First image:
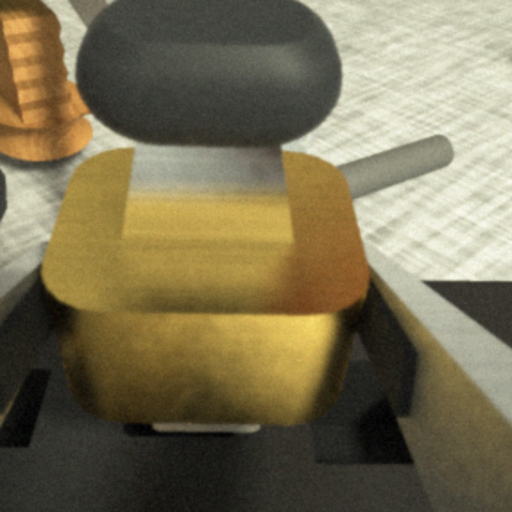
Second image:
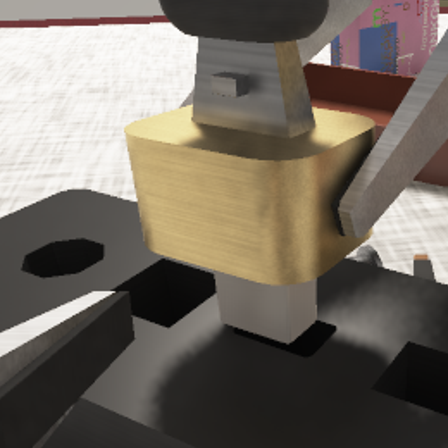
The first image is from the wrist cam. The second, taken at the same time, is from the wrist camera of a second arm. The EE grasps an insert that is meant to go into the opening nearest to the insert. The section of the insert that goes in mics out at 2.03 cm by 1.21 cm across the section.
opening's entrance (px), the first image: [182, 406]
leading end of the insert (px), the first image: [206, 405]
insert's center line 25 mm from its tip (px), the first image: [207, 319]
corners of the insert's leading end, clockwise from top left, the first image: [159, 380], [255, 382], [257, 432], [154, 430]
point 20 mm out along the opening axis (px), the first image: [179, 335]
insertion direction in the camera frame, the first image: [-0.02, 0.78, 0.63]
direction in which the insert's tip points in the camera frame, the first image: [-0.03, 0.74, 0.67]
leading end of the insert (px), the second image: [268, 321]
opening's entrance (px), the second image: [285, 329]
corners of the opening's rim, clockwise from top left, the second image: [230, 332], [264, 303], [339, 327], [309, 359]
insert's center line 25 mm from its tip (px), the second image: [261, 224]
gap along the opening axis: 0.6 mm
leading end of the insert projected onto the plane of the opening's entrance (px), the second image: [269, 323]
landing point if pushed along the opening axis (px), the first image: [206, 407]
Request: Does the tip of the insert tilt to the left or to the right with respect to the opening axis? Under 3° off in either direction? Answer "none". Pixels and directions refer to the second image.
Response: none
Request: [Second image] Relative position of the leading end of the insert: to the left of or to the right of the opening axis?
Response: left
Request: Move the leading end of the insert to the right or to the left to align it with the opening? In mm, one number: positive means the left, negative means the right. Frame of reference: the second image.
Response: -3.6
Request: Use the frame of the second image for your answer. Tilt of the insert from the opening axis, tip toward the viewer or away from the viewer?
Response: toward
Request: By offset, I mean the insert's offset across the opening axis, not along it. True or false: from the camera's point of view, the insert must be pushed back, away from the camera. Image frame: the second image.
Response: False
